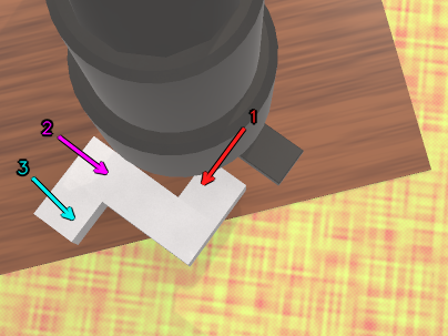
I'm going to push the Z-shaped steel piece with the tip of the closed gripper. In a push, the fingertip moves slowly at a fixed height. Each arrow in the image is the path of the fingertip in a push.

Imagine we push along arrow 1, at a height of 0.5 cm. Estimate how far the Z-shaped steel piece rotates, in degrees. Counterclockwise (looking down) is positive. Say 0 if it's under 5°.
-8
